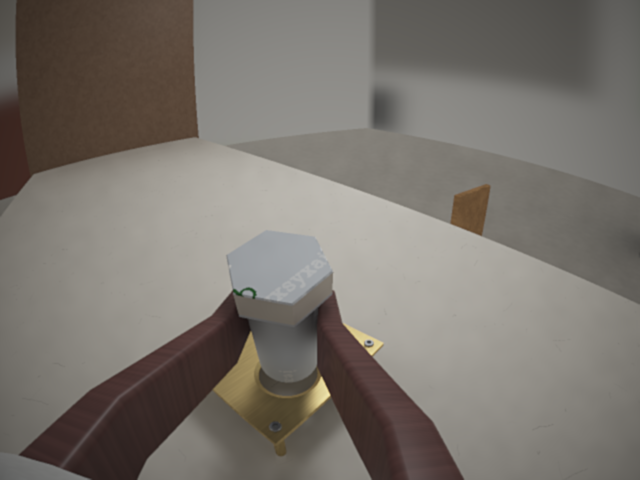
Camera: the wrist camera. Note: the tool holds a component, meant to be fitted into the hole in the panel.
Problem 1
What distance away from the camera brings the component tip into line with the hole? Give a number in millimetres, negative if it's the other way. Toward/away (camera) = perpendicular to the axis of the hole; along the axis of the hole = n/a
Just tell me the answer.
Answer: -2
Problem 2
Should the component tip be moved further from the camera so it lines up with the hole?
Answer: No
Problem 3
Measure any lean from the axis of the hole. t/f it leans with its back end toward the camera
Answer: true
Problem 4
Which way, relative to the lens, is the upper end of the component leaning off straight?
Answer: Toward the lens
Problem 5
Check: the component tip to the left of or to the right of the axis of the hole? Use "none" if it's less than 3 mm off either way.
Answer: none
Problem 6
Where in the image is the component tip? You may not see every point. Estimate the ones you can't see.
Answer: (289, 358)
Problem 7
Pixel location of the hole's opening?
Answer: (287, 371)
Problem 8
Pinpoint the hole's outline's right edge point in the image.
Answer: (317, 368)
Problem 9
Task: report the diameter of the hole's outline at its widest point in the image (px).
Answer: 59 px
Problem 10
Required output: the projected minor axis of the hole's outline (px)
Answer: 43 px
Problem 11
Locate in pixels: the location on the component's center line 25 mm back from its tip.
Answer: (285, 327)
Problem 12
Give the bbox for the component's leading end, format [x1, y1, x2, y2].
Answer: [264, 337, 314, 380]
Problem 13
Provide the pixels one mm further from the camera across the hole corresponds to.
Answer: 1.5
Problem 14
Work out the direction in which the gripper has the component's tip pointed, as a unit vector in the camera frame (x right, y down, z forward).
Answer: [-0.03, 0.78, 0.63]
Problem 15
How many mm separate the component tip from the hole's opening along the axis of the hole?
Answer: 7 mm
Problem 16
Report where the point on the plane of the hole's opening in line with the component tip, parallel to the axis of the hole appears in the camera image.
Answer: (290, 367)
